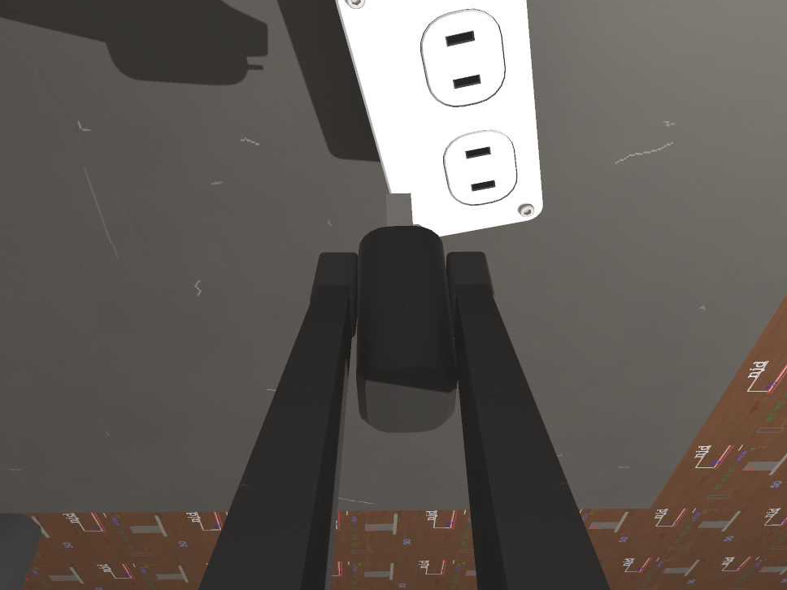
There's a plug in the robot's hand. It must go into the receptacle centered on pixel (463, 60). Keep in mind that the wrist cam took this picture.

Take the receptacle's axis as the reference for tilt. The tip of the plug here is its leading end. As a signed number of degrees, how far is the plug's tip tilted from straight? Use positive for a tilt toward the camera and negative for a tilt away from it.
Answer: +2°
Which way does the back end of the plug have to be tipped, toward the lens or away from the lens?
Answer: Toward the lens
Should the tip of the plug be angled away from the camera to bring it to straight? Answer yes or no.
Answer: yes
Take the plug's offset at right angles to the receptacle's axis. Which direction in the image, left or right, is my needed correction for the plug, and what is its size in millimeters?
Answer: Right, 22 mm
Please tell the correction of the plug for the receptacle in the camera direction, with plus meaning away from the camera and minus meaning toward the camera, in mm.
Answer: -23 mm
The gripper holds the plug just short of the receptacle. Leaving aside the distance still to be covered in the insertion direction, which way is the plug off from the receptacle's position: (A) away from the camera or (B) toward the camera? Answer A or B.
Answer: A
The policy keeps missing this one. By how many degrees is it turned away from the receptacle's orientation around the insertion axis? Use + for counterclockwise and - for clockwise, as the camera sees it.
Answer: -12°
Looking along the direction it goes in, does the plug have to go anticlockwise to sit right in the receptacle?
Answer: Yes
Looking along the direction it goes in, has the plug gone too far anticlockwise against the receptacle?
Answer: No
